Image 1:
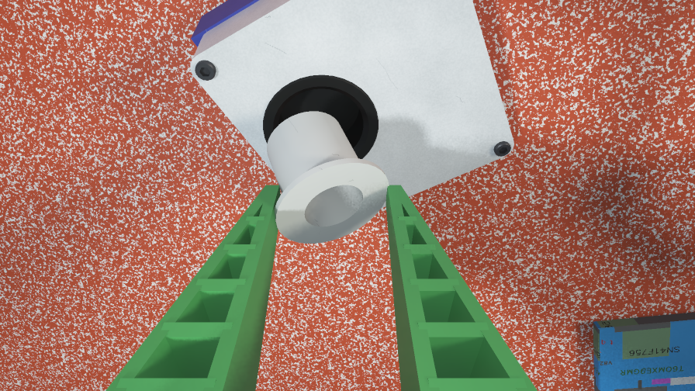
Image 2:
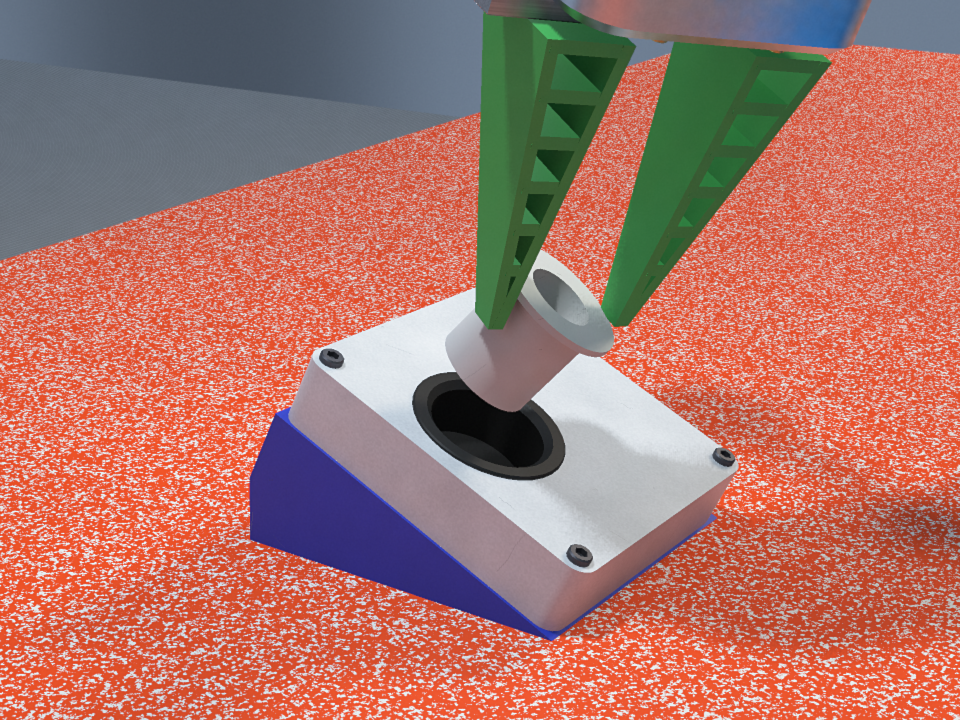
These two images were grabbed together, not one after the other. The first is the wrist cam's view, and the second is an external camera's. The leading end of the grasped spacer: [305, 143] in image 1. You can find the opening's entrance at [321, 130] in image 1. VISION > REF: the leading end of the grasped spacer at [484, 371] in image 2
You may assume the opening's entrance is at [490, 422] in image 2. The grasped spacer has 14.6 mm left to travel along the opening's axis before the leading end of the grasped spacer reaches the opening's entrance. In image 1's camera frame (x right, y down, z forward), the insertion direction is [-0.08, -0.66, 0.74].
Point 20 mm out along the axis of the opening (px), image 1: [323, 160]
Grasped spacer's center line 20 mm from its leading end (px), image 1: [323, 182]
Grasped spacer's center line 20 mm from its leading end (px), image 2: [533, 324]
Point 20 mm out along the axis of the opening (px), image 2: [518, 366]
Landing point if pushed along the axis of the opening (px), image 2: [465, 412]
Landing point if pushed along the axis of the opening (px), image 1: [304, 121]
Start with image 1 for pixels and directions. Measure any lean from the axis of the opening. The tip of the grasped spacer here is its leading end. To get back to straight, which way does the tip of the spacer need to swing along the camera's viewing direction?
Away from the camera
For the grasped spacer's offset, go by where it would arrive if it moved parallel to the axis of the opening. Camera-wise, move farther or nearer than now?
Farther
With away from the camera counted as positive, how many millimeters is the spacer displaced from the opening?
-4.2 mm
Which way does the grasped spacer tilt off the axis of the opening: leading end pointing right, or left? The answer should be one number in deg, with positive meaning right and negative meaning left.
-16.5
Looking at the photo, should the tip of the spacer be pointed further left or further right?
It should be pointed further right.
